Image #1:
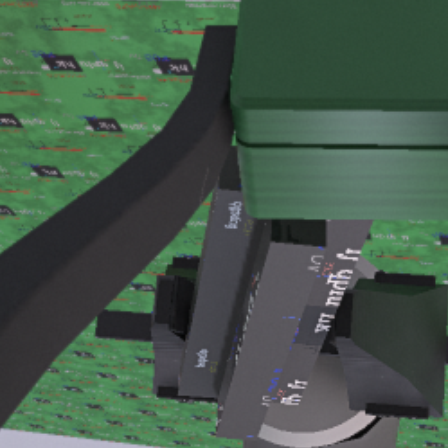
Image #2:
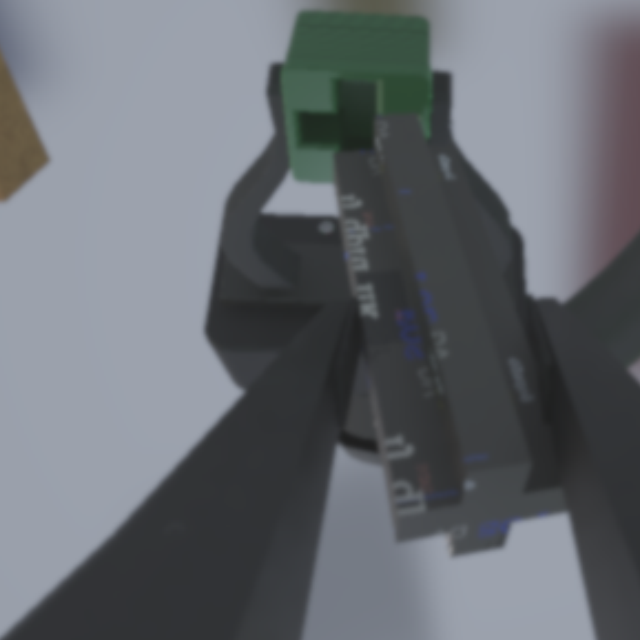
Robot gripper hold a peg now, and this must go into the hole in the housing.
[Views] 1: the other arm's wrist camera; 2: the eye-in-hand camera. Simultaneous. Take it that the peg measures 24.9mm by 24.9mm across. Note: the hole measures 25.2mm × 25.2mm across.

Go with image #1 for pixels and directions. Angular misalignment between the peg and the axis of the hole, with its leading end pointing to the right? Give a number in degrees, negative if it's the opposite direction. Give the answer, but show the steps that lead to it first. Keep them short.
Leading end at x=300, y=175
50 mm back along its center line: x=256, y=322
If it were straight, that would be at x=308, y=327
The difference has a component of 52.1 px to the left
At about 5.26 px/mm, that's 52.1 / 5.26 = 9.9 mm
Its tail end leans asin(9.9 / 50) = 11° that way, so its leading end points to the right
Answer: 11

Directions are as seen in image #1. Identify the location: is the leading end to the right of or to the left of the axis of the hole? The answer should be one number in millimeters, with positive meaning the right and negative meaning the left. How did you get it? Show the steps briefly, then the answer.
Leading end at x=300, y=175, hole at x=354, y=133
Gap along the axis ≈ 11.2 mm
Pushed straight in, it lands at x=297, y=130
Its miss has a component of 56.2 px to the left
Scale that way ≈ 6.82 px/mm
Offset = 56.2 / 6.82 = 8.2 mm
Answer: -8.2

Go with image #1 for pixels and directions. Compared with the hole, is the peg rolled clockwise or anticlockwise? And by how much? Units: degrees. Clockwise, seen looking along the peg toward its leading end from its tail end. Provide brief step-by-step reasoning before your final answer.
Across its leading end, its midline runs from x=220, y=166 to x=378, y=183
Matched to the hole, that would run from x=220, y=164 to x=378, y=185
So it's rolled about 1° clockwise
Answer: Clockwise, 1 deg

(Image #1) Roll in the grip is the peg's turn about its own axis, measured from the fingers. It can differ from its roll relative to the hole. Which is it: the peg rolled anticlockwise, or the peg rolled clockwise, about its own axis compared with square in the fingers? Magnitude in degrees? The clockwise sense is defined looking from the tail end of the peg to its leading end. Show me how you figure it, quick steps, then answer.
Across its leading end, its midline runs from x=220, y=166 to x=378, y=183
Square in the fingers, that would run from x=220, y=160 to x=378, y=189
So it's rolled about 5° clockwise
Answer: Clockwise, 5 deg

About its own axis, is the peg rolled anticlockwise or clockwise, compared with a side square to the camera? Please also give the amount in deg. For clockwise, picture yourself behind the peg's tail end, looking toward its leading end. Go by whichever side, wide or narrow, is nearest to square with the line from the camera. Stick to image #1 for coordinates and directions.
Clockwise, 13 deg

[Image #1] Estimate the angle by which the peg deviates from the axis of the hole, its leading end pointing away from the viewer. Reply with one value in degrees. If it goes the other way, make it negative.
-1
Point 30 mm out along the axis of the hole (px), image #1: x=353, y=242
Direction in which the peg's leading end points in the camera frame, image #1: [0.19, -0.62, -0.76]
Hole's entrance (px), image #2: x=357, y=132
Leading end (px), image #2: x=393, y=165
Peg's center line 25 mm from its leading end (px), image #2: x=416, y=249
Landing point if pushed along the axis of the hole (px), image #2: x=395, y=132
